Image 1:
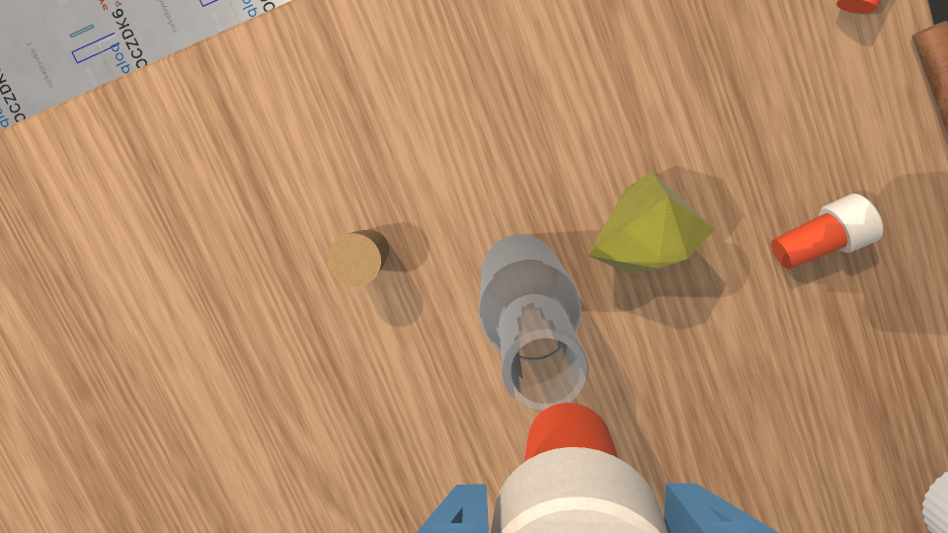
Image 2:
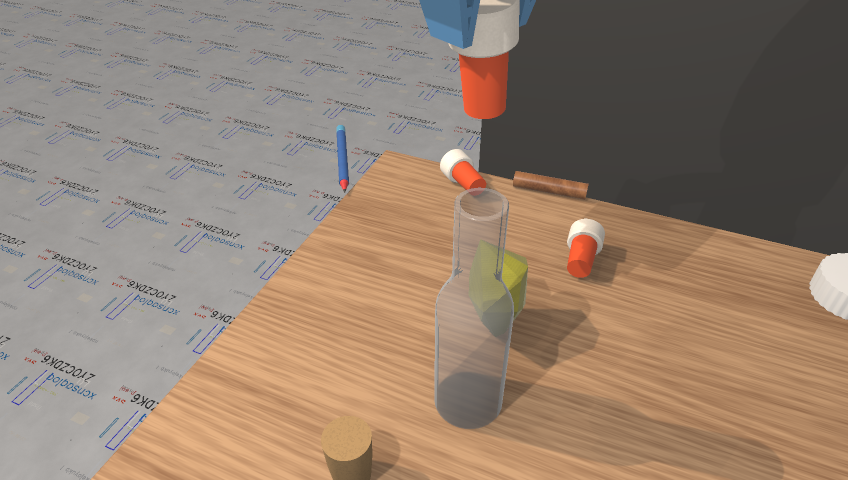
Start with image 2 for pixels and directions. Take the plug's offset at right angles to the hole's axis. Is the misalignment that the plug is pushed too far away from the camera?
Yes
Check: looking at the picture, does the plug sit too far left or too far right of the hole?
Too far left
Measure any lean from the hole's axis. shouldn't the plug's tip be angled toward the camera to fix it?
yes
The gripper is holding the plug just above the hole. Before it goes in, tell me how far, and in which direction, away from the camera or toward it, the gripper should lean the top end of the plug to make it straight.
3 degrees, away from the camera
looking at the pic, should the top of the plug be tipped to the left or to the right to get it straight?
right
